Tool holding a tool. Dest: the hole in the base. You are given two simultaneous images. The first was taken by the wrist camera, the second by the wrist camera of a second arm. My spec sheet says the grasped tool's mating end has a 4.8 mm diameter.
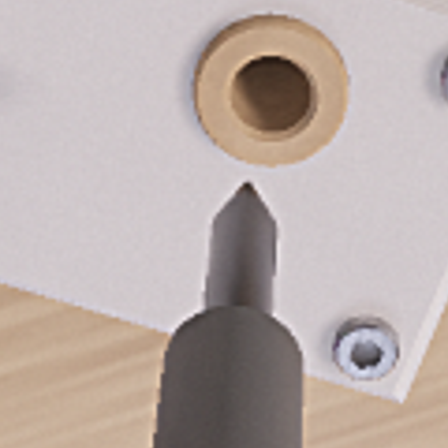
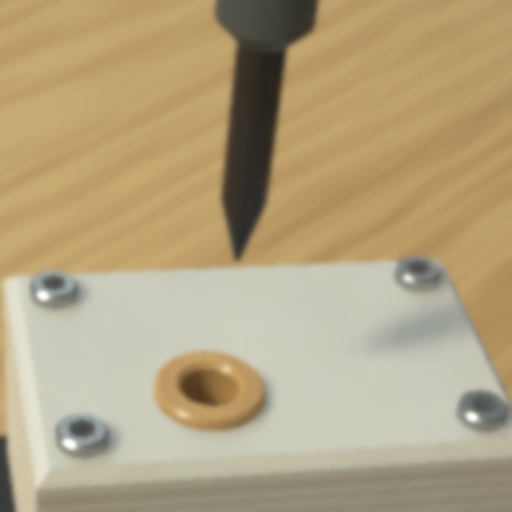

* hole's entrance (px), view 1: [270, 97]
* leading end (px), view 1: [247, 185]
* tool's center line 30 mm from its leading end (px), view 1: [231, 400]
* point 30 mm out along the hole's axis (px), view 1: [259, 279]
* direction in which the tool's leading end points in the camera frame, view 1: [0.03, -0.63, 0.78]
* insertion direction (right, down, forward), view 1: [0.02, -0.63, 0.78]
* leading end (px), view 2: [237, 259]
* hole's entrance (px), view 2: [210, 383]
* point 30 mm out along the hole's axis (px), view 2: [236, 142]
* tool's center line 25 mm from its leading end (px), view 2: [263, 28]
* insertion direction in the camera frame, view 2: [-0.09, 0.67, 0.73]
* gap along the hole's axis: 16.6 mm
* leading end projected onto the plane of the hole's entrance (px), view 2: [222, 383]
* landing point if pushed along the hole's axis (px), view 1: [254, 91]
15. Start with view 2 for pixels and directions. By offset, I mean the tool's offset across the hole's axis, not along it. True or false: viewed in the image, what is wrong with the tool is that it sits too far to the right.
True
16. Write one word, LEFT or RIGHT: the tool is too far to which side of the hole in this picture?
RIGHT
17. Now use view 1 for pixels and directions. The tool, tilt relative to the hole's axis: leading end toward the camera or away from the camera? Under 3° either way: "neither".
neither
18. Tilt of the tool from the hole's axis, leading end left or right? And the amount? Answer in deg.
0°
